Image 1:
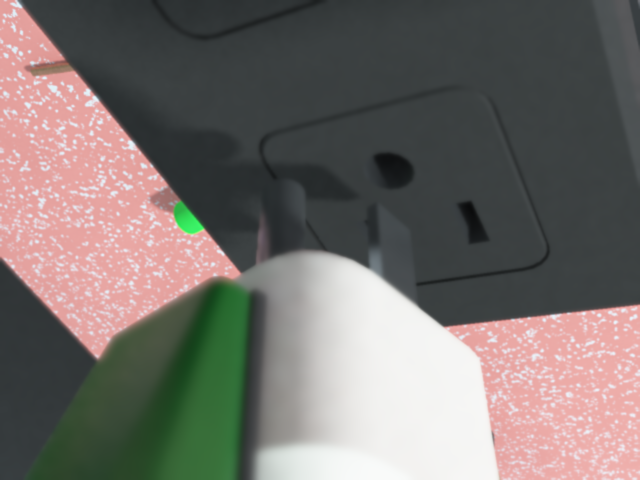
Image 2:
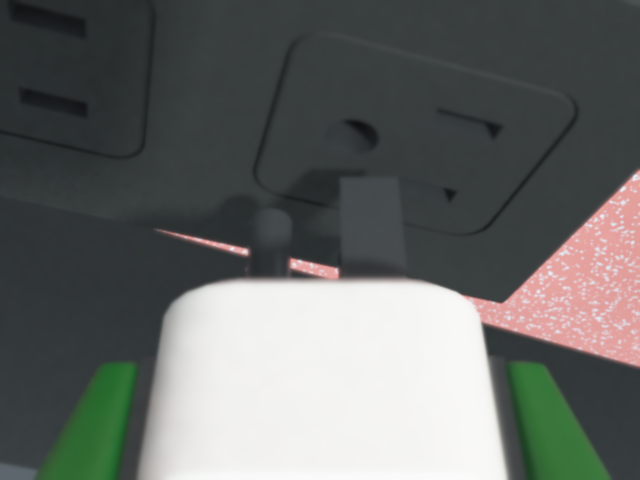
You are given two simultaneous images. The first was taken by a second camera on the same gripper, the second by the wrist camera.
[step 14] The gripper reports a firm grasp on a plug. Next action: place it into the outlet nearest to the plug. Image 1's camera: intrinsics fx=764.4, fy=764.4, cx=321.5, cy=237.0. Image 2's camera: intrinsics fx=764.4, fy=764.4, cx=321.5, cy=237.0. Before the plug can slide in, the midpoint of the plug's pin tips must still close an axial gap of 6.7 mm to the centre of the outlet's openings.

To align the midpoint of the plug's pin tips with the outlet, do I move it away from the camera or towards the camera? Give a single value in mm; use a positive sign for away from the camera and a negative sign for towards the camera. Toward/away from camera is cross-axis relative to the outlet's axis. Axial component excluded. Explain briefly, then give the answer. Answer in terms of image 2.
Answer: Image 2: tip at (322, 219), outlet at (401, 149)
Image 1: tip at (318, 218), outlet at (407, 204)
Let g be the gap along the axis, d the offset away from image 2's camera, and s the offset to the right in image 2
s ≈ -8.4 mm
In image 2 it looks 8.5 mm out along the axis: 0.77 g + 0.64 d + 0.04 s = 8.5
In image 1 it looks -9.9 mm across the axis (right is positive): -0.76 d + 0.66 s = -9.9
Solving: g = 6.7 mm, d = 5.7 mm
=> -5.7
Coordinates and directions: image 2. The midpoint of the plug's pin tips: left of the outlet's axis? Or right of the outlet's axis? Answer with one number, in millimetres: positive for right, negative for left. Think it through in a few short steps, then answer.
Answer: Tip at (322, 219), outlet at (401, 149)
Gap along the axis ≈ 6.7 mm
Pushed straight in, it lands at (327, 174)
Its miss has a component of 71.8 px left
Scale that way ≈ 8.52 px/mm
Offset = 71.8 / 8.52 = 8.4 mm
=> -8.4
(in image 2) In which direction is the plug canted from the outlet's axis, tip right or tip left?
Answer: Left
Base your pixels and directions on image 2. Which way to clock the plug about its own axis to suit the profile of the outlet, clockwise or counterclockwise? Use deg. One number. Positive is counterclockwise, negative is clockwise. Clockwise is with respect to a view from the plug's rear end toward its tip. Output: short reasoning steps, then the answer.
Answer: Across its tip, its midline runs from (251, 219) to (392, 219)
Matched to the outlet, that would run from (252, 207) to (389, 231)
So it's rolled about 15° counterclockwise
=> -15
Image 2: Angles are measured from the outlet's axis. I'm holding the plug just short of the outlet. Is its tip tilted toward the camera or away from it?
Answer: Away from the camera.
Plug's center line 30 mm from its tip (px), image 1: (316, 461)
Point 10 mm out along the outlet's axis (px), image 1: (397, 267)
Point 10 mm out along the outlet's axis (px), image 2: (397, 221)
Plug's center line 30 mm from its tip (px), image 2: (322, 462)
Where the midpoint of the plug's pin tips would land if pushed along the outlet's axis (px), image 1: (328, 178)
